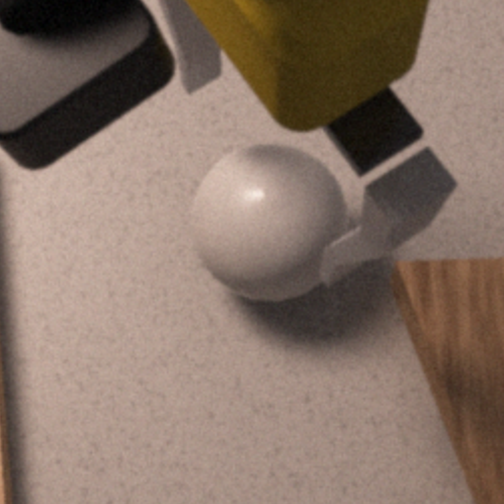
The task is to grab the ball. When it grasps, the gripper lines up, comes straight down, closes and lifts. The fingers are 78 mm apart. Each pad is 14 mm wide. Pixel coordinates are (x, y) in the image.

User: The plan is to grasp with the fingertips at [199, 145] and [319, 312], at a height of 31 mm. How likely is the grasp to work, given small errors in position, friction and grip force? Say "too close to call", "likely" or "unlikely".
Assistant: likely
